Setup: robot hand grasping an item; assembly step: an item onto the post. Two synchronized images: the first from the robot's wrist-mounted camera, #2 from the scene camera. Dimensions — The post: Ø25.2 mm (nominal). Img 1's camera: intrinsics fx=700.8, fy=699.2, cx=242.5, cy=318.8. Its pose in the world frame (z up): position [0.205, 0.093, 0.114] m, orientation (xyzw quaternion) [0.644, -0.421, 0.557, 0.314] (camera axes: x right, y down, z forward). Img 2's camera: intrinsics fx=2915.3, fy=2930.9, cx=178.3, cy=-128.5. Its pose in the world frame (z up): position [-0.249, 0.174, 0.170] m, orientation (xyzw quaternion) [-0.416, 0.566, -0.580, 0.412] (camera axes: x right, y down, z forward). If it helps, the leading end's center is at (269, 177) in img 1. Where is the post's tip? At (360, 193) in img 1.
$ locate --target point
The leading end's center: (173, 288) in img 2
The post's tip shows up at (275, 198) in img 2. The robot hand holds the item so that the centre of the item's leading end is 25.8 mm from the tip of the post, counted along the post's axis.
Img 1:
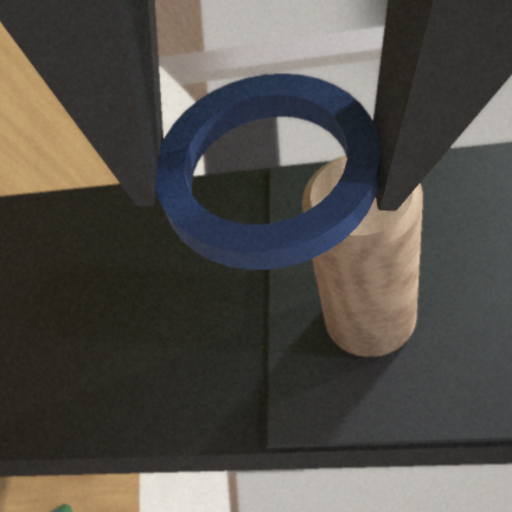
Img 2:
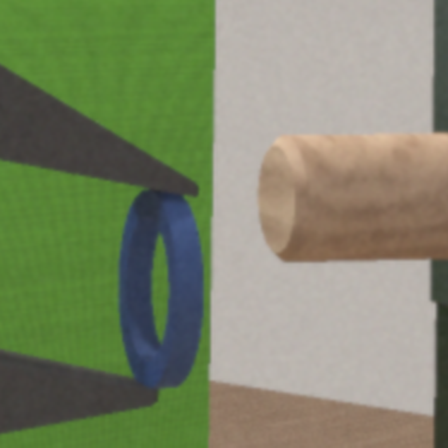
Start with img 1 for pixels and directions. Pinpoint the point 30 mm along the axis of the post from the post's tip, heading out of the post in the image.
(353, 87)

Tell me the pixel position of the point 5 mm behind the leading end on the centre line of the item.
(264, 158)

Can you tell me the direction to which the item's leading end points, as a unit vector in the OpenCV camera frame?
[0.18, 0.46, 0.87]

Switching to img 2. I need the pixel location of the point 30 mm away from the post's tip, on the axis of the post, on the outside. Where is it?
(131, 201)

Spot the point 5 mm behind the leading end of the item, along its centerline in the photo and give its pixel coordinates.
(148, 288)

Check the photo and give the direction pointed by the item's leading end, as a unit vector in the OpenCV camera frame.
[0.95, 0.04, 0.31]

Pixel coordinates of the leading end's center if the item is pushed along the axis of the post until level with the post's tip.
(299, 284)

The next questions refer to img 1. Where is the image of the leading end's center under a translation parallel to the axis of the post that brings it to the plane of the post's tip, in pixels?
(289, 256)

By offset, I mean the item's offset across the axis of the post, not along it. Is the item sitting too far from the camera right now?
No

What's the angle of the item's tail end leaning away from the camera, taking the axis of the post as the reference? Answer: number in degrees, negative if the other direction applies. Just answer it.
0

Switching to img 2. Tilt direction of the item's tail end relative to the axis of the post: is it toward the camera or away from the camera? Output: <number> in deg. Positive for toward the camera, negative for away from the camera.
0
